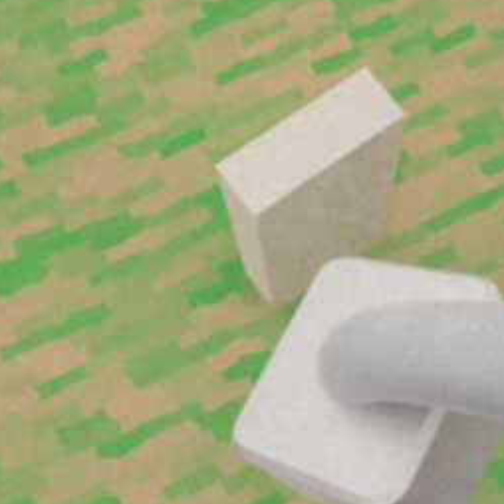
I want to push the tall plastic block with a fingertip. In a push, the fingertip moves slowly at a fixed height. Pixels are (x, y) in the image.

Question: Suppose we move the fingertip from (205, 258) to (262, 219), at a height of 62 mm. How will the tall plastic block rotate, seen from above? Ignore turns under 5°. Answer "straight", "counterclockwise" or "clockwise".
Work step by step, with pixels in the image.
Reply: In the image, it goes mostly right.
The center of mass is at (314, 204). Projected to the push's height, it's at (313, 185).
The push's line passes through the center of mass.
Pushing right, through the center of mass, slides it with almost no turn.
Answer: straight
